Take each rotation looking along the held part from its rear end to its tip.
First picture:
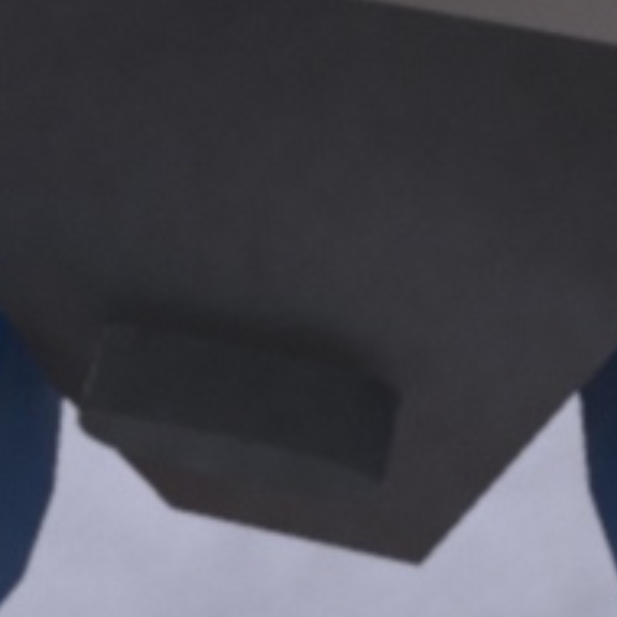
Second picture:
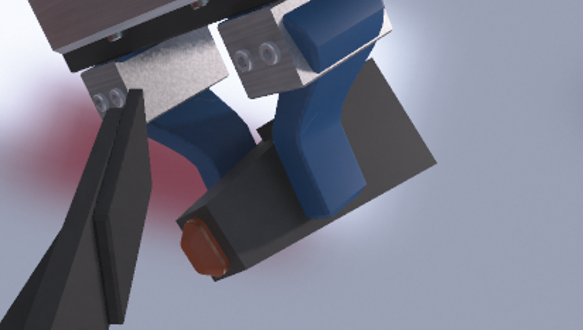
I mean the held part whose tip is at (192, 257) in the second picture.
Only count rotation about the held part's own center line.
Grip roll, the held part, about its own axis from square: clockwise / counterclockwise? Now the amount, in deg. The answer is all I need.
Clockwise, 13°
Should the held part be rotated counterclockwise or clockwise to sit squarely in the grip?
Counterclockwise
